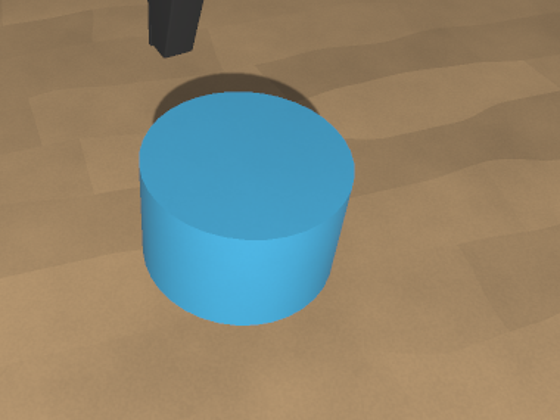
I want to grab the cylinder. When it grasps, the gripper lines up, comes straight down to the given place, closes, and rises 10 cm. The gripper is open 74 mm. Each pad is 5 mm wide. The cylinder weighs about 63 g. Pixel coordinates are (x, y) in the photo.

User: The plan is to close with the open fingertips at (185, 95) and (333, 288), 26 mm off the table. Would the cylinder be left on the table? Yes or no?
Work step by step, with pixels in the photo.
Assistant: Way in: clear.
The fingers overlap it by 7 mm from their tips.
Width at the pads: 51 mm
Once gripped, the pads press on it head-on.
Weight: about 63 g
Center of mass: (241, 203), 2 mm horizontally from the middle of where it's gripped
The pads can hold that.
Answer: No
